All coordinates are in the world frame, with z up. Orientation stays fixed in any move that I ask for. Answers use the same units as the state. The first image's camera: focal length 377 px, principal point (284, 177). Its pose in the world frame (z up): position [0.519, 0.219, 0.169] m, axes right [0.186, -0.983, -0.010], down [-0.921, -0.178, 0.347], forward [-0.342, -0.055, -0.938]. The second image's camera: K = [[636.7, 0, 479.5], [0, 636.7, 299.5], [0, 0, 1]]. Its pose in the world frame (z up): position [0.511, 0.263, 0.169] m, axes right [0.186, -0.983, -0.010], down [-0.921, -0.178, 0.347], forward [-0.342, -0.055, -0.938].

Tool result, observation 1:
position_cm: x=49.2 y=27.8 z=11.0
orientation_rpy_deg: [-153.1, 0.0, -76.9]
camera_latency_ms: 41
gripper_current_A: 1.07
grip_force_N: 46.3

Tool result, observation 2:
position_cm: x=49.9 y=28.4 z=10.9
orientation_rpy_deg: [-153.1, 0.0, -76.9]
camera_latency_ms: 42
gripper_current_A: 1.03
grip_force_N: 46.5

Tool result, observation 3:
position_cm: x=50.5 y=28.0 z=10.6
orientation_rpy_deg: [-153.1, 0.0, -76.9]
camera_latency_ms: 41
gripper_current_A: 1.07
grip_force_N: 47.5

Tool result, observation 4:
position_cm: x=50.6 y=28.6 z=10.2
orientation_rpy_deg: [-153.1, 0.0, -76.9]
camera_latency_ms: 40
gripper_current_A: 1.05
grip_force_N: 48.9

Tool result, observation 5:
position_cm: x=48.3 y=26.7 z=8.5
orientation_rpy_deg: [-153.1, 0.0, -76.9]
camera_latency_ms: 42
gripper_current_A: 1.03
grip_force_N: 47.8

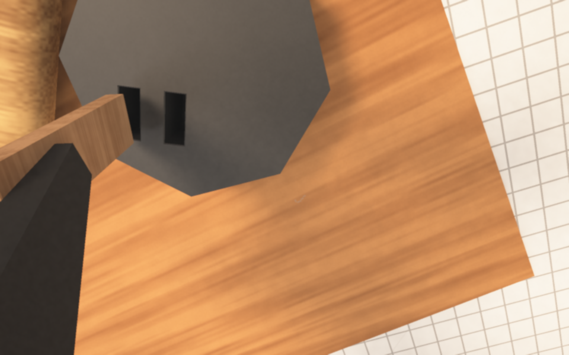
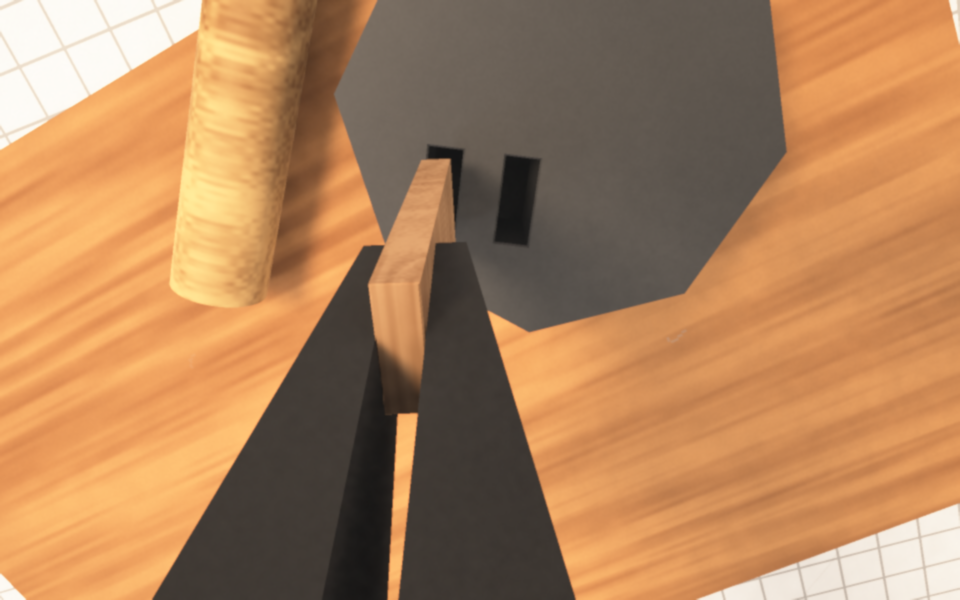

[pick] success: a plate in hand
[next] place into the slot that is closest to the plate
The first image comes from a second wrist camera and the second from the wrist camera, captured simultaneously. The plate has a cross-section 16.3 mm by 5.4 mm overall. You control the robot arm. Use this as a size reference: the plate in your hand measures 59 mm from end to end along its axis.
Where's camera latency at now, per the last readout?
42 ms
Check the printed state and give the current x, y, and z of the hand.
x=48.3 y=26.7 z=8.5
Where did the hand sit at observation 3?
x=50.5 y=28.0 z=10.6
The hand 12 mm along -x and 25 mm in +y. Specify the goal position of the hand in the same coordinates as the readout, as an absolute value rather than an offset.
x=47.1 y=29.2 z=8.5
